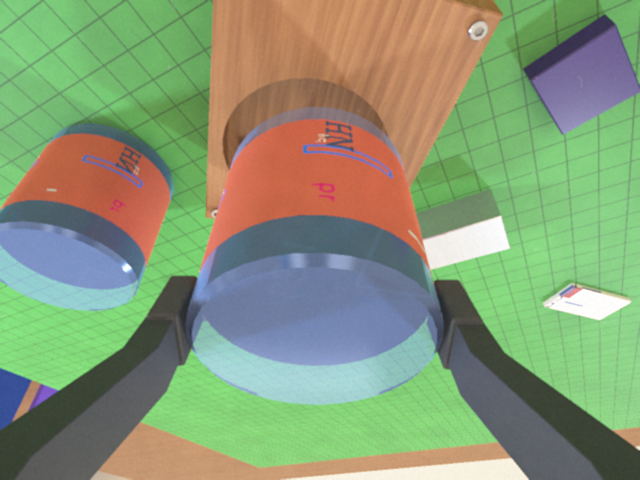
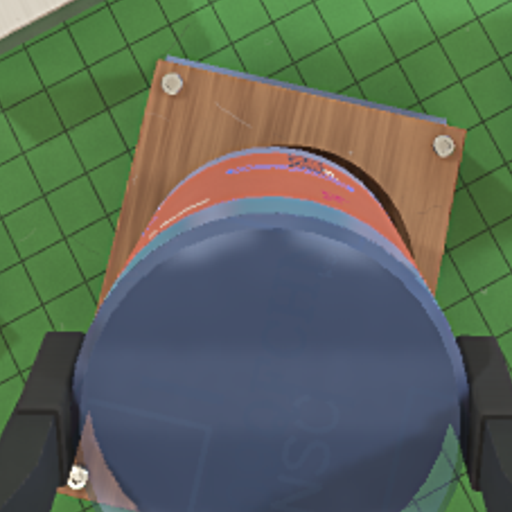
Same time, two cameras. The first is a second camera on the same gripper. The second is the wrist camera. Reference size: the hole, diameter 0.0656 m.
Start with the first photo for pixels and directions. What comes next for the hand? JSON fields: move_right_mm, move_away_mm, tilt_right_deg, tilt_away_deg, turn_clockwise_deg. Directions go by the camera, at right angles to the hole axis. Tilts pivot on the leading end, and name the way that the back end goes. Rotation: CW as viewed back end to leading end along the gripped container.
{"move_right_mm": -4.9, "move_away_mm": -1.4, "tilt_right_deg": 0, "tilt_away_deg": 6, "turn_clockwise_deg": 0}
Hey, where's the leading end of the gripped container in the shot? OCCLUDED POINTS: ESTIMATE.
[317, 186]
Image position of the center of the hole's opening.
[306, 156]
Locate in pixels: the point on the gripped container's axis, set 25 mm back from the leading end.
[316, 230]
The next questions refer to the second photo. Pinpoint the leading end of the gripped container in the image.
[270, 278]
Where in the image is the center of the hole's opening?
[289, 272]
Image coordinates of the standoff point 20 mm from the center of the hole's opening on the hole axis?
[291, 289]
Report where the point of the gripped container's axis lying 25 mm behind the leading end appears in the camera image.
[270, 316]
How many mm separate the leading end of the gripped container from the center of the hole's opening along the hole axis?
16 mm
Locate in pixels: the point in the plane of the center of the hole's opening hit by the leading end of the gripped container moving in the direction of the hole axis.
[270, 266]
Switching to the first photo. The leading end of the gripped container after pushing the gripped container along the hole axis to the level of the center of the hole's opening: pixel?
[318, 159]
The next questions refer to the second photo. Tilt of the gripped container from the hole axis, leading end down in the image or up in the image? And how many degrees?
6° up
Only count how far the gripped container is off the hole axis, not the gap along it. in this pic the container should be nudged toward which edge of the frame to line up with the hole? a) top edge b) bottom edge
b
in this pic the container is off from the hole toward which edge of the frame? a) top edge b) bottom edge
a
